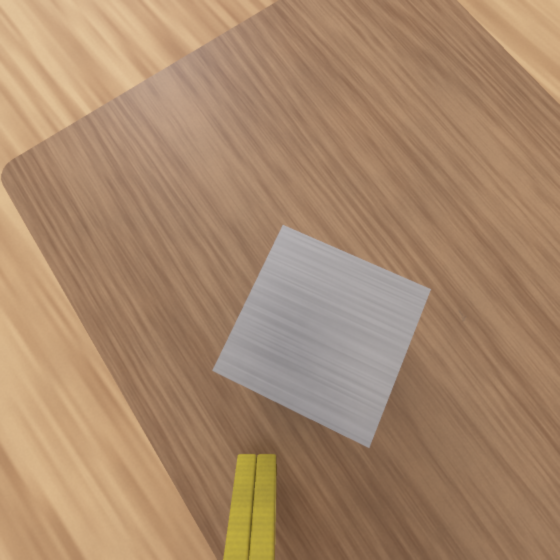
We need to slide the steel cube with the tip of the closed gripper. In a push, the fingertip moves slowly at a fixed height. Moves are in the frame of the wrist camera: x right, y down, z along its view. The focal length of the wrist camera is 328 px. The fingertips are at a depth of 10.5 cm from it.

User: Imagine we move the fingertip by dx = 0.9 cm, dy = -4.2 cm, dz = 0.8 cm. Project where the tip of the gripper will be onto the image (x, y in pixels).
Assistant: (285, 328)

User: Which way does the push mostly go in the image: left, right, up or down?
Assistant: up

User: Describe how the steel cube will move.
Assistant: It slides, and turns clockwise by about 15° (seen from above).

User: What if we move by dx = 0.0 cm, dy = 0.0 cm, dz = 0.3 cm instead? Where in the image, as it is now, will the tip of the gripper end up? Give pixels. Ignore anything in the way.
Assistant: (258, 456)
